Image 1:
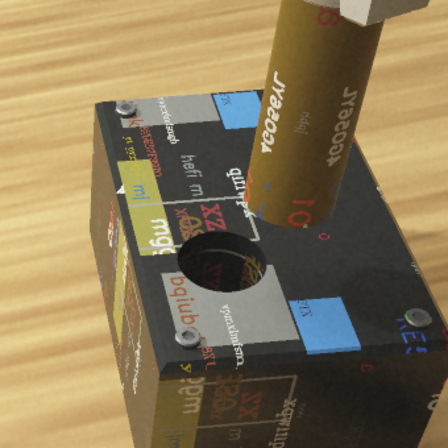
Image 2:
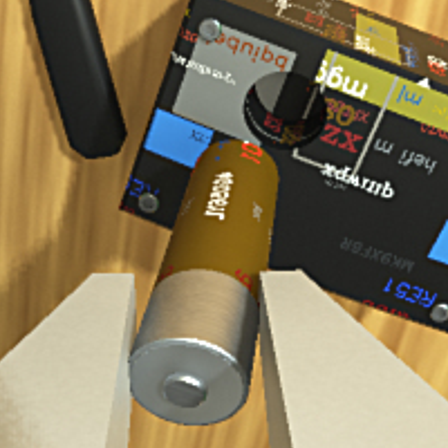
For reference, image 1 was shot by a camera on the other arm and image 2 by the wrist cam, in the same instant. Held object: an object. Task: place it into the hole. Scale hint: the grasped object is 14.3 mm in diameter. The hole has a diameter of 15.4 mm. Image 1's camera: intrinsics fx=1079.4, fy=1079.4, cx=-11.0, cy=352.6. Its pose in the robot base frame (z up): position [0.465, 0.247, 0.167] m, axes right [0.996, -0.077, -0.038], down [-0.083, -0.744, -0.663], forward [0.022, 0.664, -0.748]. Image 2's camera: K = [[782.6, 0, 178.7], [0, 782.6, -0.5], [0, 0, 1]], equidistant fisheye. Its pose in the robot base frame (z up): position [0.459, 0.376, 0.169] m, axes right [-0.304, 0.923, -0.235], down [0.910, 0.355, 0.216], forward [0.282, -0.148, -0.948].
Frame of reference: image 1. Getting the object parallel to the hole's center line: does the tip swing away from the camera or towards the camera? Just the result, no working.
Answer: Away

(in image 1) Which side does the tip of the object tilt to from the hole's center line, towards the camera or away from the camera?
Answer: Towards

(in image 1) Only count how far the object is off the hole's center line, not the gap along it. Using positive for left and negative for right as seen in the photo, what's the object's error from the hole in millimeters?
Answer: -9 mm

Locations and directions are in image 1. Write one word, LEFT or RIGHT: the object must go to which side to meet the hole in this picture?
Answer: LEFT

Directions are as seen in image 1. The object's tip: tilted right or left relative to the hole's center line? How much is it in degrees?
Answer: Left, 1°

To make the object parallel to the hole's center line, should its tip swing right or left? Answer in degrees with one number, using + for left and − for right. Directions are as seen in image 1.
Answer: -1

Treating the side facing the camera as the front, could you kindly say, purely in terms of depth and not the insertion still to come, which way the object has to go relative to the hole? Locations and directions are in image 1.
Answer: Toward the back

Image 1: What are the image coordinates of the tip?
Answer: (288, 203)

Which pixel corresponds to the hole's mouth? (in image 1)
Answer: (221, 260)

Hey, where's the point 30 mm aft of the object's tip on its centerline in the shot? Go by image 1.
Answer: (328, 29)

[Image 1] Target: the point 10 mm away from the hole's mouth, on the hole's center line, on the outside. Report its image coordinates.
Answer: (229, 217)

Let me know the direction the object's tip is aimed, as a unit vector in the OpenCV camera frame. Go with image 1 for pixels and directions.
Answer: [0.00, 0.72, 0.69]

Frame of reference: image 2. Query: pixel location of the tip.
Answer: (235, 176)

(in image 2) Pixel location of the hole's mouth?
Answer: (285, 111)

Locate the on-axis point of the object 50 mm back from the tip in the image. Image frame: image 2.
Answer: (185, 386)

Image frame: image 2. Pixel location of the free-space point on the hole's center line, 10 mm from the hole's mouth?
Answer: (278, 132)

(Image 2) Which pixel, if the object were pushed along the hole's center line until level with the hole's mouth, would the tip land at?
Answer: (250, 140)

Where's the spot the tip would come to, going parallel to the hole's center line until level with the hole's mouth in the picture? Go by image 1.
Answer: (273, 272)
